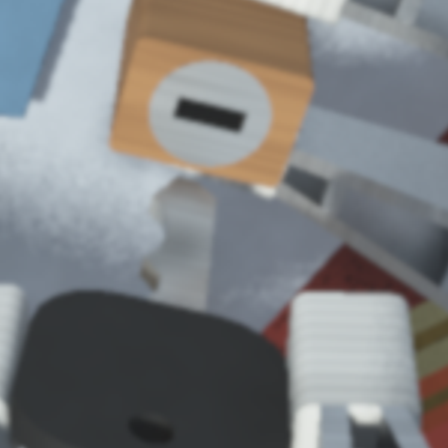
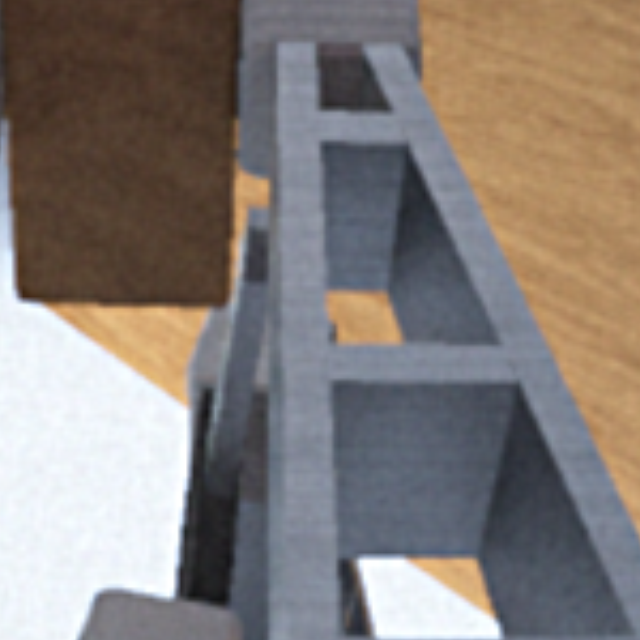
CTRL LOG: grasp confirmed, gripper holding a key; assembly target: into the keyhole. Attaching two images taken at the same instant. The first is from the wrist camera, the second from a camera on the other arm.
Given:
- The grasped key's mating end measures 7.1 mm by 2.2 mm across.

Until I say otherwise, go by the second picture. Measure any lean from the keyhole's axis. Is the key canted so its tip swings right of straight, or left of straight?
Right
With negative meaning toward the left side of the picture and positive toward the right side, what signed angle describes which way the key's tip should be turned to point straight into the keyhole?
-5.2°
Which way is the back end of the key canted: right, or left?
It's canted left.
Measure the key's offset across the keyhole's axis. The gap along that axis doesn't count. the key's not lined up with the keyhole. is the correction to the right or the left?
to the left
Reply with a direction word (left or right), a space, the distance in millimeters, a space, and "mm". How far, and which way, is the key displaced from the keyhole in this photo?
right 9.5 mm
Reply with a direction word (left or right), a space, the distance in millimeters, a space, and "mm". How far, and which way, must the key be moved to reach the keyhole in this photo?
left 9.5 mm
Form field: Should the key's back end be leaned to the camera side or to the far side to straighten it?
The back end should be leaned 3.8° to the camera side.
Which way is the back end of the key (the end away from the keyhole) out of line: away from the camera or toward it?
Away from the camera
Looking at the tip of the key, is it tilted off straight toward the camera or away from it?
Toward
